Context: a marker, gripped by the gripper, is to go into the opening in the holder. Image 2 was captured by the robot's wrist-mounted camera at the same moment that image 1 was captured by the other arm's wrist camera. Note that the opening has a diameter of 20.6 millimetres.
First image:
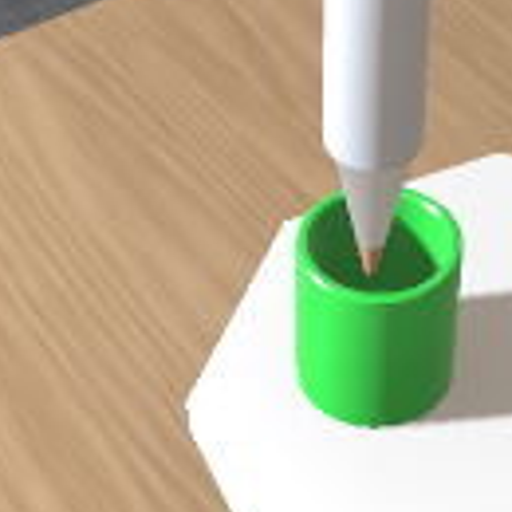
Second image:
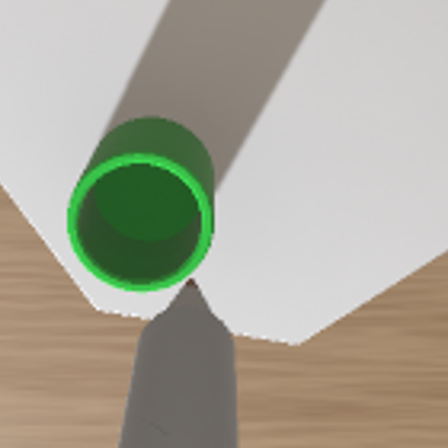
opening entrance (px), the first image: (379, 240)
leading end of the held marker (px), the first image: (370, 271)
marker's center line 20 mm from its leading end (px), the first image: (373, 167)
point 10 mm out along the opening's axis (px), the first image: (381, 191)
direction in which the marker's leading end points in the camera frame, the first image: [-0.03, 0.78, 0.63]
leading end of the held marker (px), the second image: (191, 282)
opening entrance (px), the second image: (140, 223)
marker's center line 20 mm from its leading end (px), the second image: (187, 334)
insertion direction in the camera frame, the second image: [-0.01, -0.21, 0.98]
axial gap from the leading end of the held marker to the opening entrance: 6 mm
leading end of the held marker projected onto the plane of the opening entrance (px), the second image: (192, 269)
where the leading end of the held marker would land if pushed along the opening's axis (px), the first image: (369, 299)
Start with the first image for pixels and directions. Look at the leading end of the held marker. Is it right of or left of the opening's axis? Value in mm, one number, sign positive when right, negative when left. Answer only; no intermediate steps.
-1
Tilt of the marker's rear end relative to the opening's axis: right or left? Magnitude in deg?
0°
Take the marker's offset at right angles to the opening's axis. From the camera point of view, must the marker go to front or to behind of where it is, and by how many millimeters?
To behind, 12 mm
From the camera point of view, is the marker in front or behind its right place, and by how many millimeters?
In front, 12 mm
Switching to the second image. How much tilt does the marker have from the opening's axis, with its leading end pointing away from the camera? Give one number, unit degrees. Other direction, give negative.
0
